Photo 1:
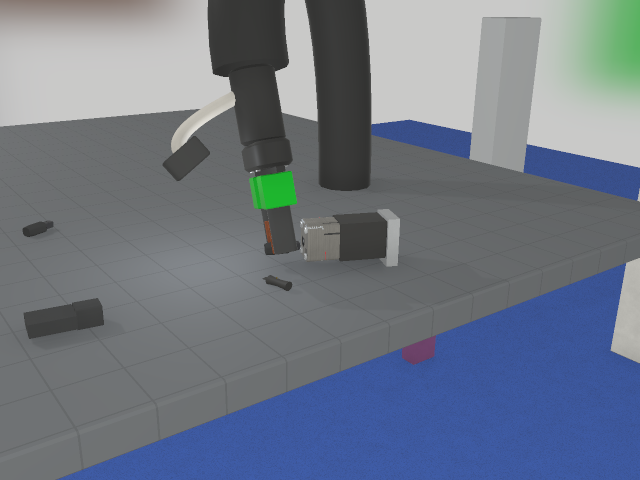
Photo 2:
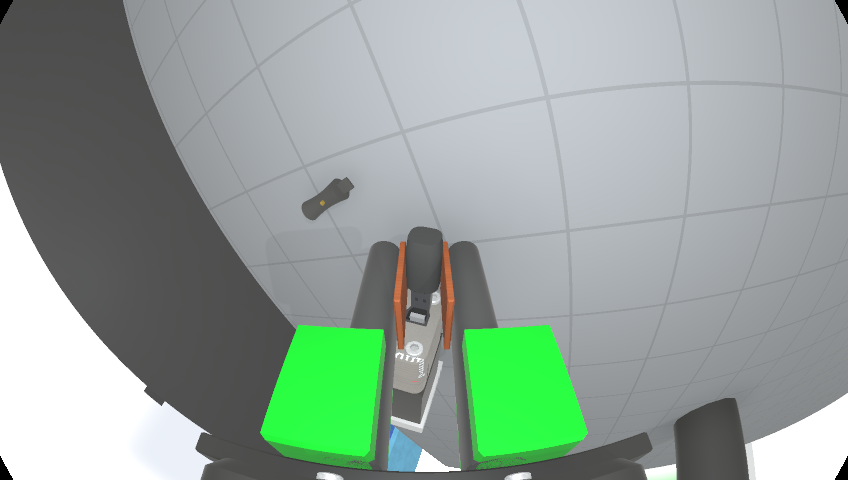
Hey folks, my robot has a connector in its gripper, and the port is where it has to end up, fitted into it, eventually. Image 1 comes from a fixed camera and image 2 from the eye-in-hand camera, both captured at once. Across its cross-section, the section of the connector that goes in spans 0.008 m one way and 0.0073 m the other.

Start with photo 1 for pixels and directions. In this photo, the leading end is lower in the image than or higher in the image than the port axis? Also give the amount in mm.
lower, 3.5 mm
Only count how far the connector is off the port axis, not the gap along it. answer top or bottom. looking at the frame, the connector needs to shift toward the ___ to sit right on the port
top
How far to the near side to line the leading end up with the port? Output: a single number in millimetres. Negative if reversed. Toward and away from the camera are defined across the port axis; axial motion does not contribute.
2.3
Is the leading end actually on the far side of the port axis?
yes
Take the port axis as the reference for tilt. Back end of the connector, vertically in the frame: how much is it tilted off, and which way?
2°, down
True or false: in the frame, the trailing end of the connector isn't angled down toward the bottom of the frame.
False
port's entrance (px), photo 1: (303, 241)
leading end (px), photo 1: (299, 245)
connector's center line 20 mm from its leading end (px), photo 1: (280, 247)
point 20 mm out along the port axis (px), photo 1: (284, 243)
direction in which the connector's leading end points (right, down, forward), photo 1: [0.97, -0.11, 0.23]
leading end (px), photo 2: (422, 302)
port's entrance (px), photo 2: (417, 314)
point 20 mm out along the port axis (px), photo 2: (418, 283)
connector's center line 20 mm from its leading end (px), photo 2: (423, 268)
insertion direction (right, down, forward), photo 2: [-0.03, 0.78, 0.62]
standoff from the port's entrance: 3.7 mm
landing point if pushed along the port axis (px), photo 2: (422, 308)
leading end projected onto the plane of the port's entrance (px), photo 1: (302, 245)
